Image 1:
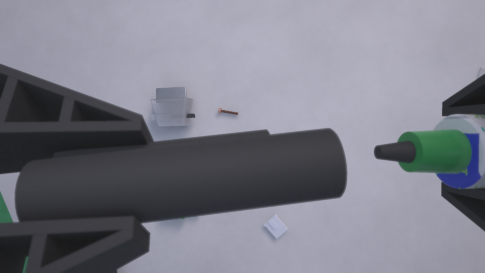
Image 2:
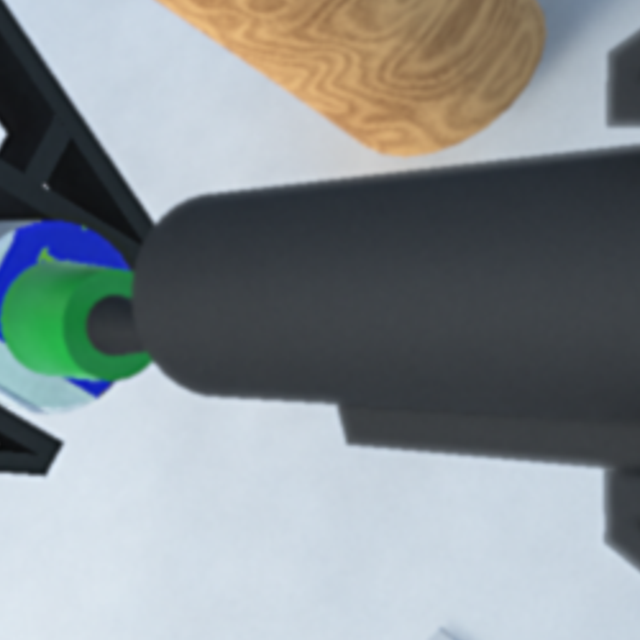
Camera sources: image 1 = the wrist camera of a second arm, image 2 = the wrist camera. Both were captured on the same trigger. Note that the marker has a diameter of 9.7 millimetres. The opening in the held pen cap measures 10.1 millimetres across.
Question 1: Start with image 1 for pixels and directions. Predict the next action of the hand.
Tilt the held pen cap's tail end 6° up in the image and 5° toward the camera, pivoting on its leading end. Shift the held pen cap 0.002 m up in the image and 0.003 m away from the camera. Then push it straight on.
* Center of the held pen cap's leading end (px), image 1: (333, 162)
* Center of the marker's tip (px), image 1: (377, 152)
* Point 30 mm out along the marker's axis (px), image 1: (235, 153)
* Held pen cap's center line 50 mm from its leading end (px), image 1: (67, 194)
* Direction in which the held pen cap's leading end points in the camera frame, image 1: [0.99, -0.11, 0.08]
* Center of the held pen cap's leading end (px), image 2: (216, 295)
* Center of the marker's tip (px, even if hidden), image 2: (159, 330)
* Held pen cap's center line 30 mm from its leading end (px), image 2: (588, 285)
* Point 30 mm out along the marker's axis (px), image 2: (418, 361)
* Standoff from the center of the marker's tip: 0.011 m
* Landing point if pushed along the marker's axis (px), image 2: (136, 289)
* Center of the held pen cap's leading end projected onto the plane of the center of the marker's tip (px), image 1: (386, 161)
